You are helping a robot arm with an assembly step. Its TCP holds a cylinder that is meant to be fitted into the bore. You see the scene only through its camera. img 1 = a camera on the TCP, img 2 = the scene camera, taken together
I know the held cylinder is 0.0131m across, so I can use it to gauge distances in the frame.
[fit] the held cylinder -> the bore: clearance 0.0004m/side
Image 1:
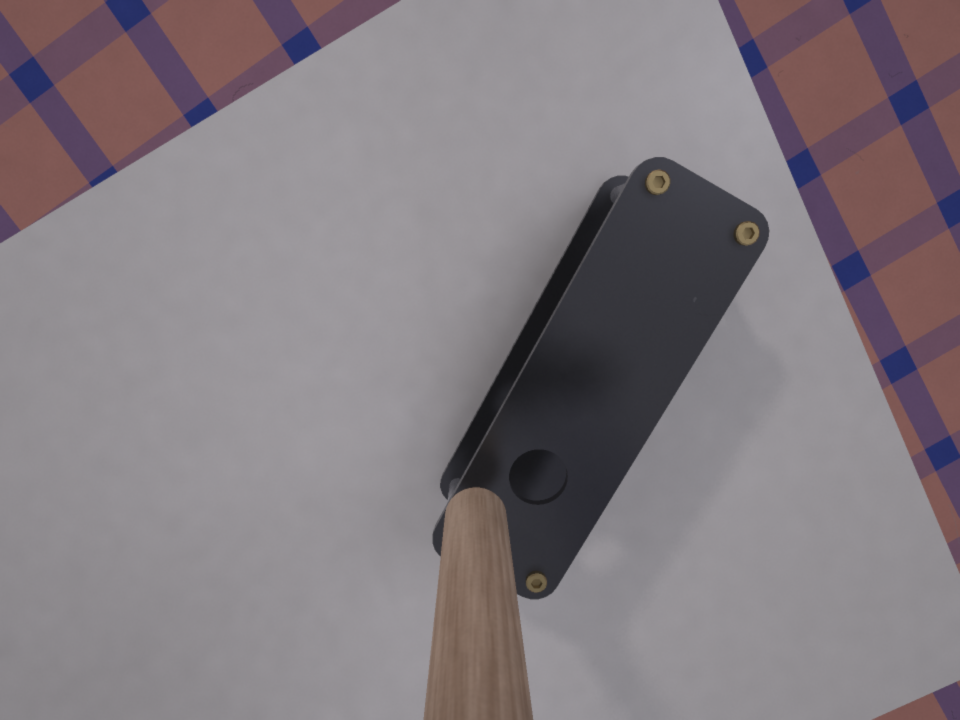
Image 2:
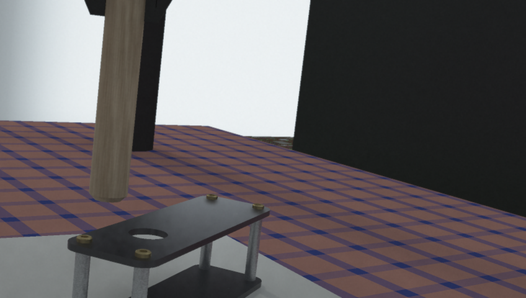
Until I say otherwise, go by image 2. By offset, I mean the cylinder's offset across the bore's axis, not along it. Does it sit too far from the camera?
No.
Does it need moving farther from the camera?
Yes.
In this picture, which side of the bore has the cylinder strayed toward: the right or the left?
It has strayed toward the left.
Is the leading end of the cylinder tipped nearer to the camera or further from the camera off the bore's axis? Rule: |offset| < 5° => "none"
none
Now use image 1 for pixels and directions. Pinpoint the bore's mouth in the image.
[538, 477]
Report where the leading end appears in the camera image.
[475, 512]
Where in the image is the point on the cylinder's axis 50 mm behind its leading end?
[477, 679]
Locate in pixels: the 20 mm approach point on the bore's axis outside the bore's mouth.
[549, 516]
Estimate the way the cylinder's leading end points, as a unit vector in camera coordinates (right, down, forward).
[-0.01, -0.18, 0.98]
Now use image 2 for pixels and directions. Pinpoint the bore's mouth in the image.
[148, 233]
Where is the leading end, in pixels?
[107, 199]
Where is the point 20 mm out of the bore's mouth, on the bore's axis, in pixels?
[153, 178]
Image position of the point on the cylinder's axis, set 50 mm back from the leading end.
[121, 53]
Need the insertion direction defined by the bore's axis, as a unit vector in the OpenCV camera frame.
[-0.11, 0.98, 0.14]
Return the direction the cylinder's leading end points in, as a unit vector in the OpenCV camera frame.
[-0.12, 0.99, 0.13]
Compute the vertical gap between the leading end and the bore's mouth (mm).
11.6 mm
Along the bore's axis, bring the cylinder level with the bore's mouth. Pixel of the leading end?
[104, 232]
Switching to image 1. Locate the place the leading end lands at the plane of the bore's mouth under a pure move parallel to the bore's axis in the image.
[475, 490]
